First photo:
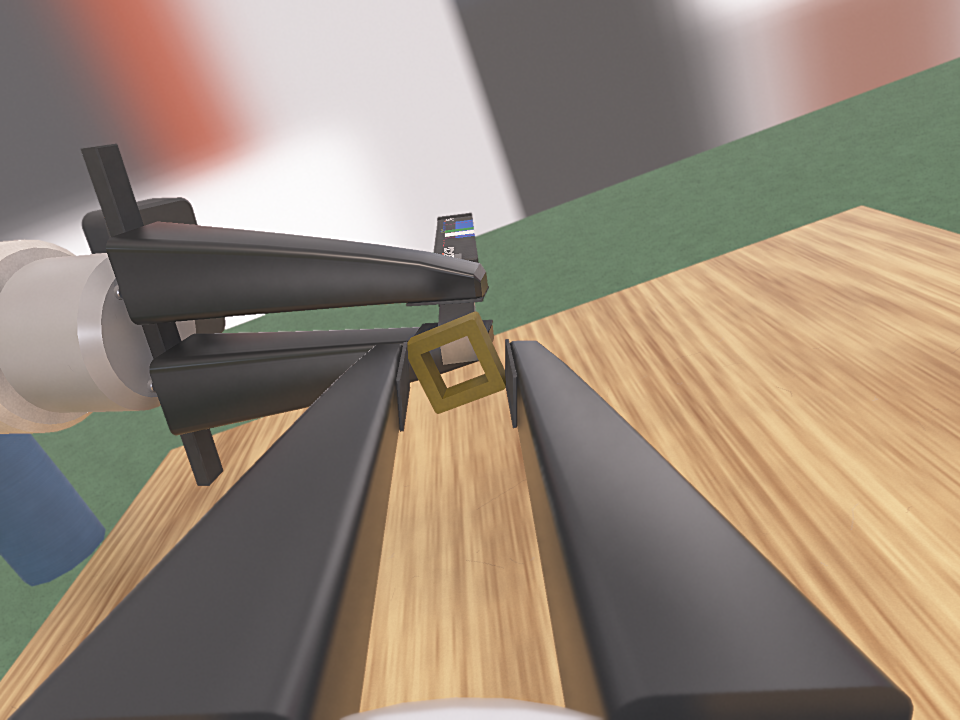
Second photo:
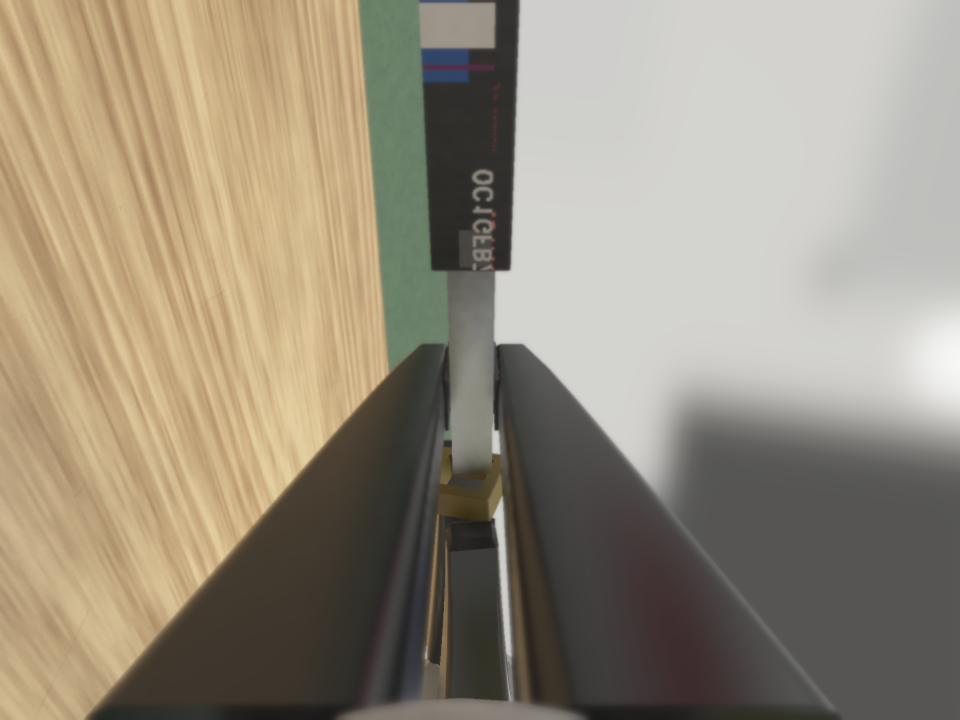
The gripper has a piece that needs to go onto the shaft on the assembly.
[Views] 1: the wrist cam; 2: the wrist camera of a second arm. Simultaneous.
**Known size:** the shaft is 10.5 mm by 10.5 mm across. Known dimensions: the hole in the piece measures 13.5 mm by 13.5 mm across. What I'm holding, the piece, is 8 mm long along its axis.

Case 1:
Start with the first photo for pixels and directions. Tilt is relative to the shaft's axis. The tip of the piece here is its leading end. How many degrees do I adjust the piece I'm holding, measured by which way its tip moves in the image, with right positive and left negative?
-8.7°
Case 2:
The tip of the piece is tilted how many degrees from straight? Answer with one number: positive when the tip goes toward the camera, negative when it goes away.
-2.9°
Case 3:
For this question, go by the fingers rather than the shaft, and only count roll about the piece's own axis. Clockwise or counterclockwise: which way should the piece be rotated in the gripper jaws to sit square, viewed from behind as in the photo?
Clockwise
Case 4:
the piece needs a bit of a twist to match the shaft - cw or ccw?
cw
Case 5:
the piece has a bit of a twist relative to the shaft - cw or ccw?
ccw
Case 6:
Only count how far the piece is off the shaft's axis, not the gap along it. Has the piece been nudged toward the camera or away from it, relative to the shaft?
Away from it
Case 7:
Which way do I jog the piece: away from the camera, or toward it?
toward
